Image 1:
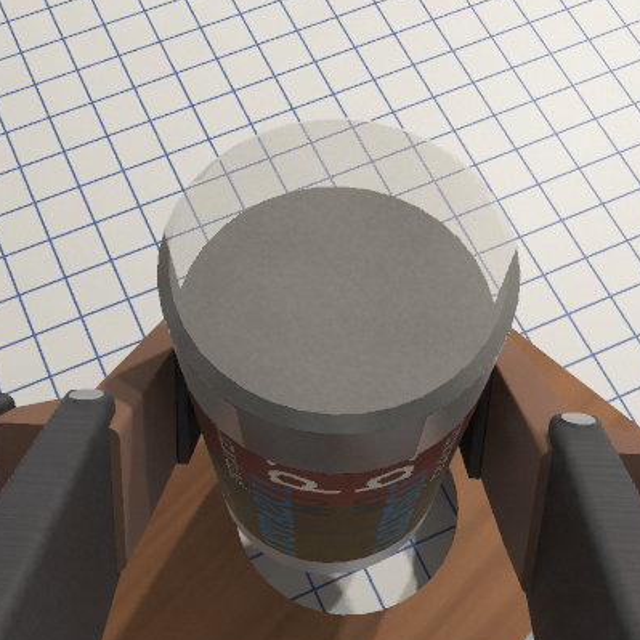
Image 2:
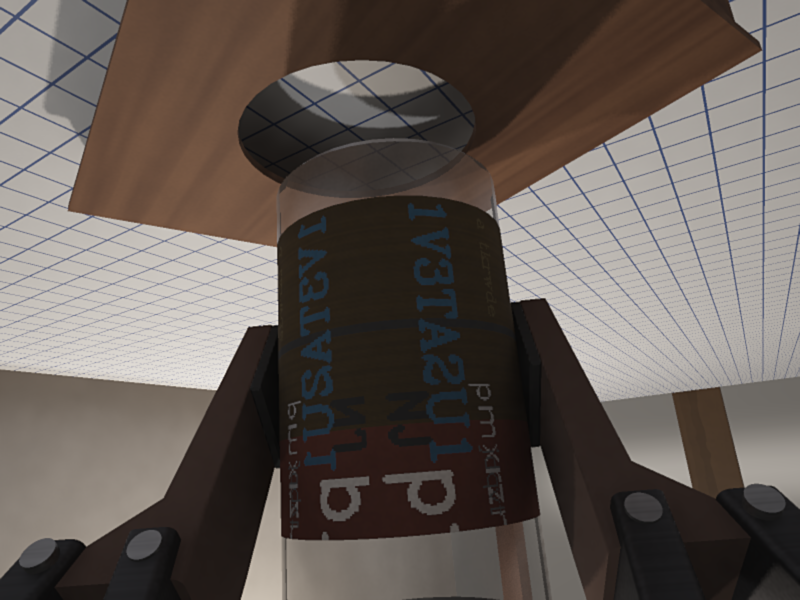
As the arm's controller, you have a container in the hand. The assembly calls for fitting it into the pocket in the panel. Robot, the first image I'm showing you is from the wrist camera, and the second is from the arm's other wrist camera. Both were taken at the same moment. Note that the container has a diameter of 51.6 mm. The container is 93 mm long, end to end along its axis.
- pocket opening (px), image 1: (346, 503)
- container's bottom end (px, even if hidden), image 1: (328, 470)
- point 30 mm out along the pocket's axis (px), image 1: (351, 464)
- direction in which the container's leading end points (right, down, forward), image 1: [0.00, 0.33, 0.94]
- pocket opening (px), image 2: (359, 142)
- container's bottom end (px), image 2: (385, 194)
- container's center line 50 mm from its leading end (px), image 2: (401, 402)
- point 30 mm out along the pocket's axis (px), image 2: (366, 258)
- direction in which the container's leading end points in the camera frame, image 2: [-0.08, -0.95, 0.29]
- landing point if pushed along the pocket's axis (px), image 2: (382, 150)
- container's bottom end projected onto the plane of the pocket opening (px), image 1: (327, 486)
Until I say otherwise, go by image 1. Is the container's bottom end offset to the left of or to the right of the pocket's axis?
left
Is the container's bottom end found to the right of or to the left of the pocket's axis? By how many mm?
left, 5.3 mm
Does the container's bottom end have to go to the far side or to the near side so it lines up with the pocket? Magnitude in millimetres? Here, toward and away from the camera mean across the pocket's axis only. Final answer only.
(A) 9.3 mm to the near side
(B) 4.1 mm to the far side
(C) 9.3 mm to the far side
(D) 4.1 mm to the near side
D
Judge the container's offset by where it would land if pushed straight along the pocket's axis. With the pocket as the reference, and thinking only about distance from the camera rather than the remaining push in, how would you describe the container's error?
Further from the camera than the target
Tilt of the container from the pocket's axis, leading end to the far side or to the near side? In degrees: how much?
0.0°
